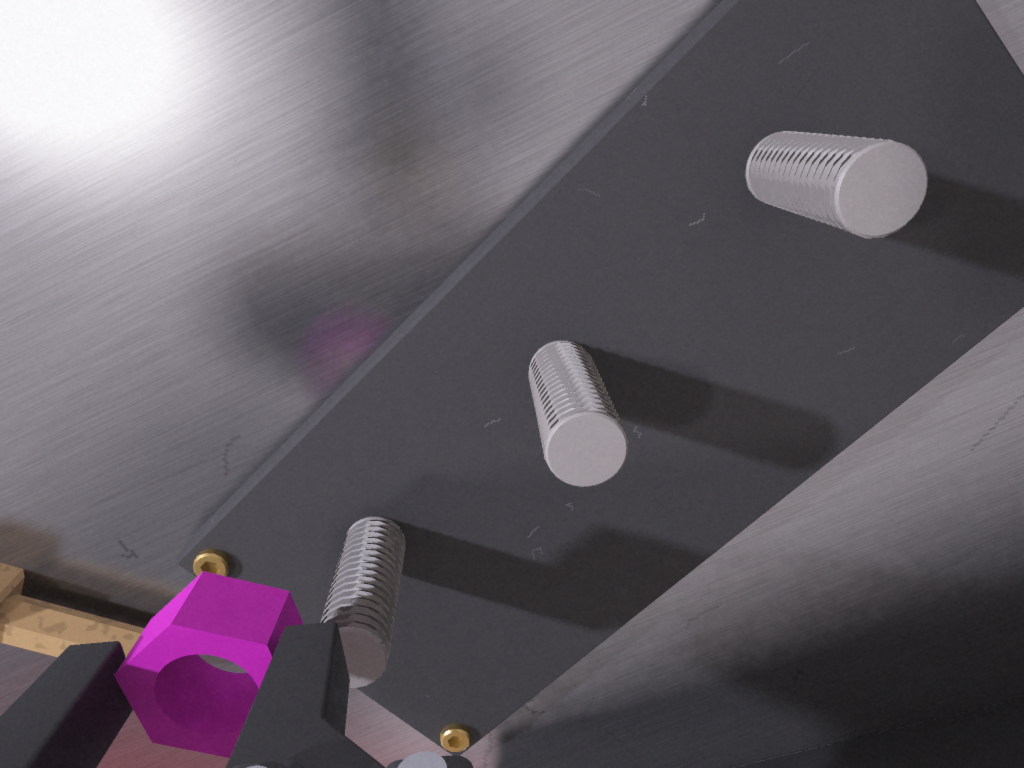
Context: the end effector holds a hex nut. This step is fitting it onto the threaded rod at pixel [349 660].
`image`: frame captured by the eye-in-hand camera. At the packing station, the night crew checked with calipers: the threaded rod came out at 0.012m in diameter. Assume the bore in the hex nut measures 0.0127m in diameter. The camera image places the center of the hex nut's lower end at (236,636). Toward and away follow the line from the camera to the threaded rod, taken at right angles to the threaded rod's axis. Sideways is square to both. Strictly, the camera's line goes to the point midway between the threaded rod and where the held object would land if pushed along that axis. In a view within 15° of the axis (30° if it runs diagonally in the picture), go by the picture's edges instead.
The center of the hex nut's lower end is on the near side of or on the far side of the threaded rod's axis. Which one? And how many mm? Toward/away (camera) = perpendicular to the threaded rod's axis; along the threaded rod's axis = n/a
Near side, 8 mm
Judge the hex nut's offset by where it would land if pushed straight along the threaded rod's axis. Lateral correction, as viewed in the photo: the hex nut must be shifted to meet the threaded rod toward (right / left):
Right
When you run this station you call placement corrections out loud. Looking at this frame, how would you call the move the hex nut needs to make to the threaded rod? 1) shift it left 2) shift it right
2
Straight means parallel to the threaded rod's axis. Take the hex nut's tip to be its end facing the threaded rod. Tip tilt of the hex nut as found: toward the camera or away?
As found, the tip is tilted 2° toward the camera.
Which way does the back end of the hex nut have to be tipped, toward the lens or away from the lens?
Toward the lens
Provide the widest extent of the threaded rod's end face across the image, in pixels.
76 px
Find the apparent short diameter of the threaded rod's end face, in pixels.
59 px
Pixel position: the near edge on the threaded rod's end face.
(359,631)
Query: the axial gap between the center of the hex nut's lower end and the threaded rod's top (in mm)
9 mm
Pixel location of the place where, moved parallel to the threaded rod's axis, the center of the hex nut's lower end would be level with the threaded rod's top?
(255,593)
